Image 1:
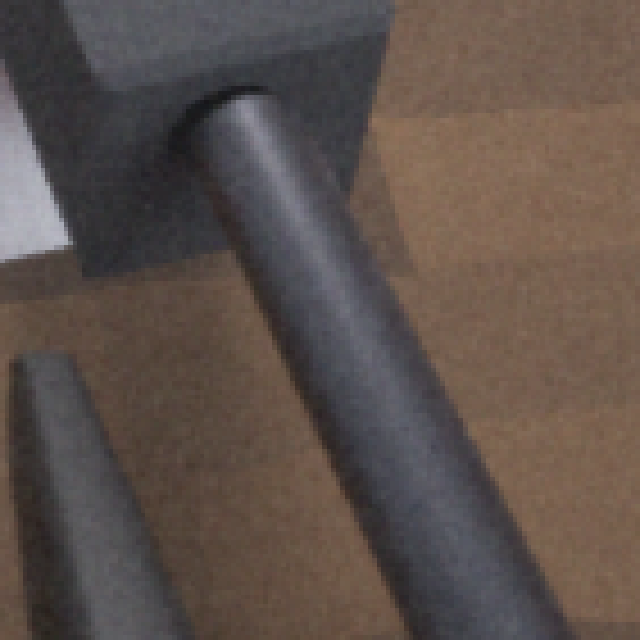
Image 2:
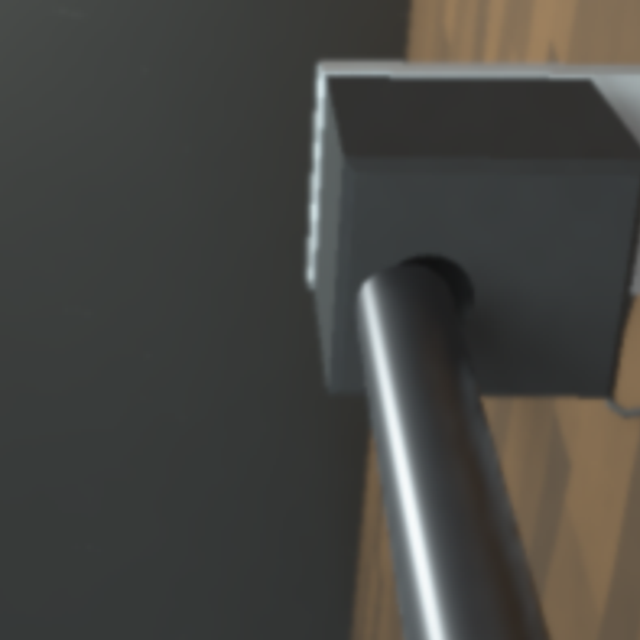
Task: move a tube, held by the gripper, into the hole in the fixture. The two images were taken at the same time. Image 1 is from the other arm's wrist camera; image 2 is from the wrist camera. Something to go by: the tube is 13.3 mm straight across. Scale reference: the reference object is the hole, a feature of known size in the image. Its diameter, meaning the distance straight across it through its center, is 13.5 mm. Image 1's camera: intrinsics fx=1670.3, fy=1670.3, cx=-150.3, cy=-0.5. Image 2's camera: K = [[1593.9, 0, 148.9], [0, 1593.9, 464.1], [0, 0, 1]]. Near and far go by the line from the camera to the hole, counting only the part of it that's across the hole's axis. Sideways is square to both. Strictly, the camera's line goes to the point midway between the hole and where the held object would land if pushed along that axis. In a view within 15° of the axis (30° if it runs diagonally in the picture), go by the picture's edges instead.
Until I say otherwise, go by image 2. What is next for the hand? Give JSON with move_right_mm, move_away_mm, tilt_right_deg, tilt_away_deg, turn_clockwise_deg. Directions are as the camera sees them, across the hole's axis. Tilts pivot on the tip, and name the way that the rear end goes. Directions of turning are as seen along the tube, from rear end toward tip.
{"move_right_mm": 3.1, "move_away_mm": 1.4, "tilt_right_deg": 1, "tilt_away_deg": 0, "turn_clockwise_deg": 0}
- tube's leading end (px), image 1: (243, 134)
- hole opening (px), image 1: (224, 124)
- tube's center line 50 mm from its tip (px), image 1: (444, 541)
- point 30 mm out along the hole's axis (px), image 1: (329, 343)
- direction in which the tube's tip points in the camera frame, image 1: [-0.21, -0.70, 0.68]
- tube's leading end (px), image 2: (404, 309)
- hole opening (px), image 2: (425, 299)
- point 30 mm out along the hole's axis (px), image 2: (452, 396)
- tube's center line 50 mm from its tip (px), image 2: (444, 492)
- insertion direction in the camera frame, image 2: [0.04, -0.48, 0.87]
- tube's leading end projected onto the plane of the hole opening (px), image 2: (401, 297)
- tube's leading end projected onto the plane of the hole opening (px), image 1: (230, 106)
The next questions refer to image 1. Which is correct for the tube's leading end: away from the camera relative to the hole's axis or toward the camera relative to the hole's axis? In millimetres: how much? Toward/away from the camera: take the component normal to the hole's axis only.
toward, 3.0 mm
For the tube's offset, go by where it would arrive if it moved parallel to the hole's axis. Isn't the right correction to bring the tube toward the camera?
No
